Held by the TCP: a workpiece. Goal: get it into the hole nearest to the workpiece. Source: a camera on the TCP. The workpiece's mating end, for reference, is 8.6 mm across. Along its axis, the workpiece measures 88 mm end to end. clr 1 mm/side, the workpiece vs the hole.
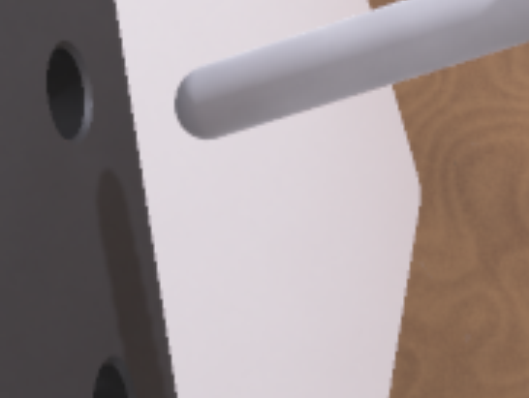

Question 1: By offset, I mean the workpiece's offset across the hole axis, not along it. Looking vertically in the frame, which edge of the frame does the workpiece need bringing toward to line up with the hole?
The top edge
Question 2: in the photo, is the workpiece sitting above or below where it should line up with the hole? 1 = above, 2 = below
2
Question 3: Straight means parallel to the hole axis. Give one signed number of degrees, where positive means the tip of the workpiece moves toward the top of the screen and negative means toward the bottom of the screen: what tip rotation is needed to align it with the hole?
3
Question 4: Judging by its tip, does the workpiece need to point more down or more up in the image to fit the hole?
up
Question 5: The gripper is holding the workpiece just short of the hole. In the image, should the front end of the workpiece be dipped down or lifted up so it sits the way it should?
up
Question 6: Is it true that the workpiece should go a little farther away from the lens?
No
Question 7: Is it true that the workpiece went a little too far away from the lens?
Yes
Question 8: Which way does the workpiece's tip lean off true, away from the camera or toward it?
Away
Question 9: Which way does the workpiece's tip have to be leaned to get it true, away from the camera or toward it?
Toward
